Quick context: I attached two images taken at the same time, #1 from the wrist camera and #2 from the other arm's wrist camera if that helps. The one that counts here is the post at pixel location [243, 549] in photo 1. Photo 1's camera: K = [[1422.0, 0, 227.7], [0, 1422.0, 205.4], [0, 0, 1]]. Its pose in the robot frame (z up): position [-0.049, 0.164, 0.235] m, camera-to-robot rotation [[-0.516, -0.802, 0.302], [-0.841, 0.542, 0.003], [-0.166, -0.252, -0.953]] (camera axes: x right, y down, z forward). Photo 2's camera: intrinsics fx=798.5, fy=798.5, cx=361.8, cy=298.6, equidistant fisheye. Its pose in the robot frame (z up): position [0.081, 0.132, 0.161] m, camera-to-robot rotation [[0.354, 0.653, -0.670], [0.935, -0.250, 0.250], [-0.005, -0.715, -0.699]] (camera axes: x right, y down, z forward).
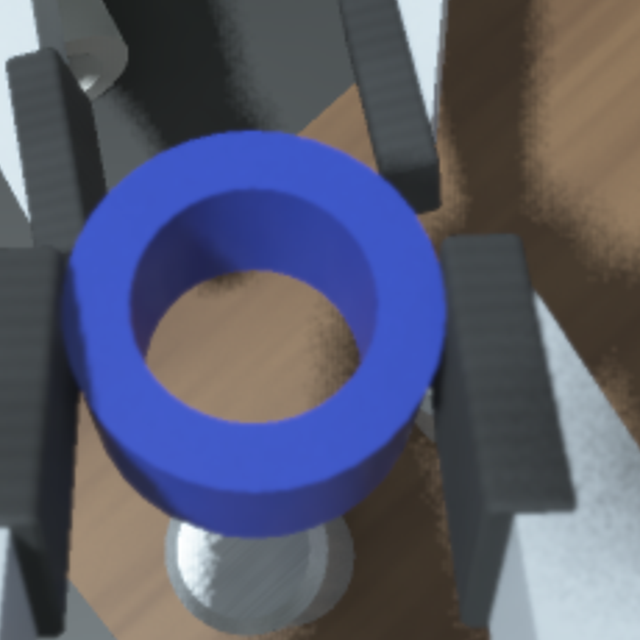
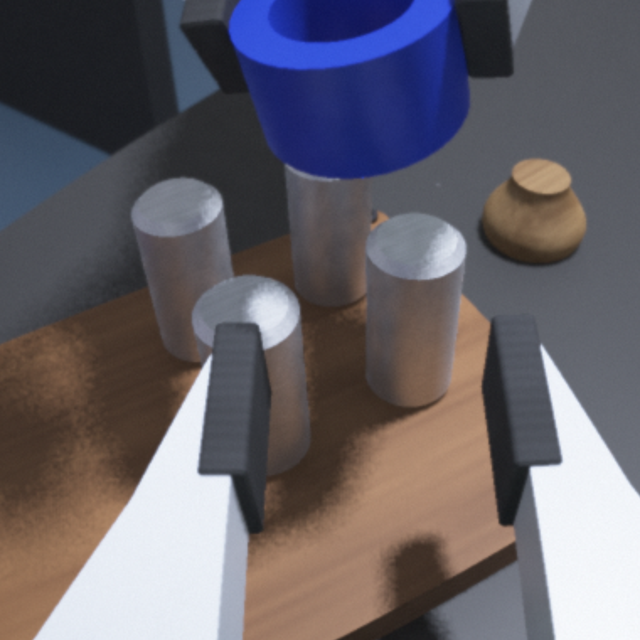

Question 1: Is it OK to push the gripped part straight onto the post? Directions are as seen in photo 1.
Not yet. Tilt the gripped part's tail end 8° left and 9° down in the image, pivoting on its leading end. Move the gripped part 7.3 mm left and 16.3 mm down in the image. Then guide it straight on.
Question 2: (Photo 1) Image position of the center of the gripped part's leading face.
(253, 371)
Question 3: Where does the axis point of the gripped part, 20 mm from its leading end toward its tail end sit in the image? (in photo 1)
(253, 302)
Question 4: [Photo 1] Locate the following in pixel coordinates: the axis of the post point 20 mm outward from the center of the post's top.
(214, 545)
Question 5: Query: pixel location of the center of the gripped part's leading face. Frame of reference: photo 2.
(366, 108)
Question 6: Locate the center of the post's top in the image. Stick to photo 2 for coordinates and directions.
(416, 238)
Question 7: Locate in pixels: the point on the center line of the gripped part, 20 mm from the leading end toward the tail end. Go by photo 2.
(341, 1)
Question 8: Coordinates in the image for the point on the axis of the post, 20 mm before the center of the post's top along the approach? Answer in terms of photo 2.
(420, 156)
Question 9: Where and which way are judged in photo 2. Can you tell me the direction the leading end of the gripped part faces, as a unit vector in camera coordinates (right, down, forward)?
[0.18, 0.61, 0.77]
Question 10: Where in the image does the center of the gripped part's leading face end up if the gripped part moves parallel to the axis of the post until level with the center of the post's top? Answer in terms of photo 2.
(366, 288)
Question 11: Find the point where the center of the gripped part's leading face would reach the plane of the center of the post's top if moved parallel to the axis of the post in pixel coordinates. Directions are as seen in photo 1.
(300, 415)
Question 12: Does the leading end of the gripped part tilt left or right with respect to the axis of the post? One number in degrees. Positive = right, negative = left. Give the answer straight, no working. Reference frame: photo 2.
+10
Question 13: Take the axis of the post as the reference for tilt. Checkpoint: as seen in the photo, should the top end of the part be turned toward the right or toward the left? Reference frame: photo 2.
right
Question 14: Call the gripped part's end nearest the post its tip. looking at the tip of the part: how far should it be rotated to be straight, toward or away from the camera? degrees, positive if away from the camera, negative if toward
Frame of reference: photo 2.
-8°
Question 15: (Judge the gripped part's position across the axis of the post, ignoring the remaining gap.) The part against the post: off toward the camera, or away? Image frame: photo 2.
toward the camera
